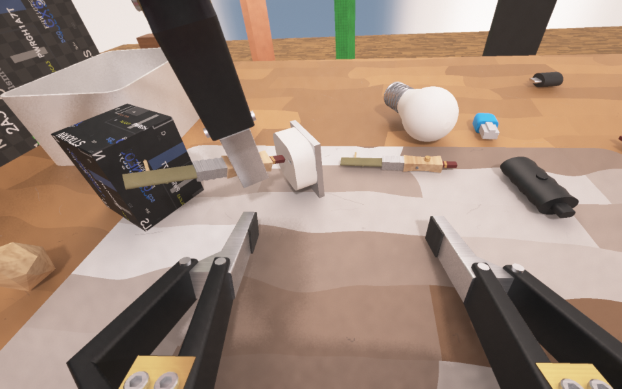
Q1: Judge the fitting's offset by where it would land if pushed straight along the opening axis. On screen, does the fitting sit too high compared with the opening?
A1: Yes
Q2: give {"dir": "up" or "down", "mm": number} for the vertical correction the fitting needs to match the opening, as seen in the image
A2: {"dir": "down", "mm": 3}
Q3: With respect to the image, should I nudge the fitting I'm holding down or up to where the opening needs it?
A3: down
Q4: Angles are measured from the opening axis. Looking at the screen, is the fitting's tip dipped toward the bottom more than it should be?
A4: Yes
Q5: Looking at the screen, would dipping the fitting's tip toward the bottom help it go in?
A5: No
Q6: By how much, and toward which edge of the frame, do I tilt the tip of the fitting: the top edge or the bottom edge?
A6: 9° toward the top edge
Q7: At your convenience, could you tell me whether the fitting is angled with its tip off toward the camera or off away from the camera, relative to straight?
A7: Away
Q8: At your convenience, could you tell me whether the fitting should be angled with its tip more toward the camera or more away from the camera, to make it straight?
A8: Toward
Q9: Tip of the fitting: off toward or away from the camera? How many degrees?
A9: Away, 14°
